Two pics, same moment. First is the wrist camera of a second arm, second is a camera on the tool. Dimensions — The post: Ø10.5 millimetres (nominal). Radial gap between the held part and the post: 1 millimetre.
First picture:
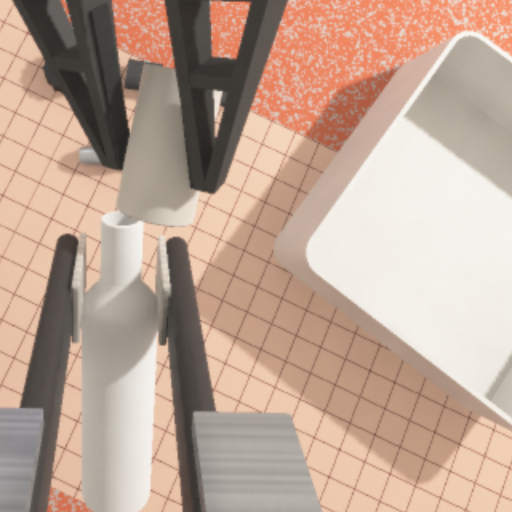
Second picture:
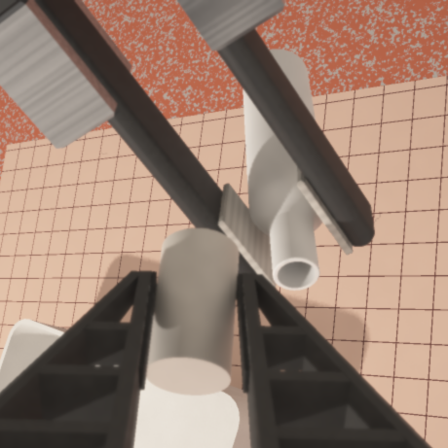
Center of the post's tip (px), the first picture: (122, 218)
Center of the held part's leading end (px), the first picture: (154, 214)
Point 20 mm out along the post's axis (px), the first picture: (124, 140)
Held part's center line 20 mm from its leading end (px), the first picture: (175, 111)
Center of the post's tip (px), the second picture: (296, 274)
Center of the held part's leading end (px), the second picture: (200, 250)
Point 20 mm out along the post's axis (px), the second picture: (303, 343)
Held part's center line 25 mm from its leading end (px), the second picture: (188, 365)
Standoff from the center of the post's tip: 13.3 mm
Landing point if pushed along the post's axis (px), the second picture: (201, 206)
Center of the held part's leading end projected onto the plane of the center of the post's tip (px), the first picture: (151, 276)

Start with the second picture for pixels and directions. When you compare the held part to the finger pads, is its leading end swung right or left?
Right

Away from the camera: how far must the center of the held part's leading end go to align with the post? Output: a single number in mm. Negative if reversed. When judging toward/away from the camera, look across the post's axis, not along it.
21.7

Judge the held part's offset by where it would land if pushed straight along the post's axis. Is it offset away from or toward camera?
Toward

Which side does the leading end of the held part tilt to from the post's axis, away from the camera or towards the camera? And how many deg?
Towards, 11.3°

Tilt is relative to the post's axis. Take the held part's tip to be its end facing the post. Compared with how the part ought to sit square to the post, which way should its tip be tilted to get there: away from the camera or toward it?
Away from the camera

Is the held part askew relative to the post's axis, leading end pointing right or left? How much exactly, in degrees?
Right, 4.8°
